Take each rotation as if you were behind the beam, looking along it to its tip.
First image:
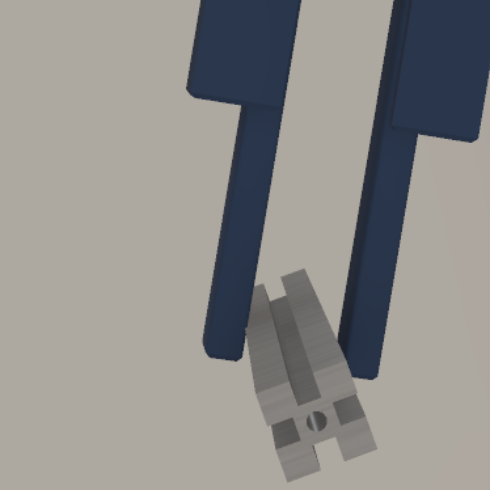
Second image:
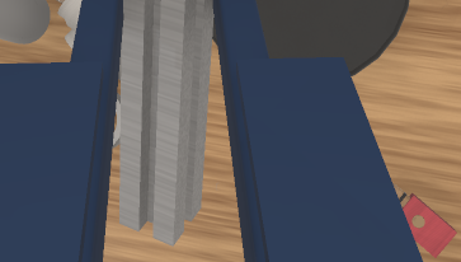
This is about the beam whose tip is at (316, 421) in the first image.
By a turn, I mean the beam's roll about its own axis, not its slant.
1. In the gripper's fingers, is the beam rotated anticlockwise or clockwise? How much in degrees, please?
clockwise, 28.9°
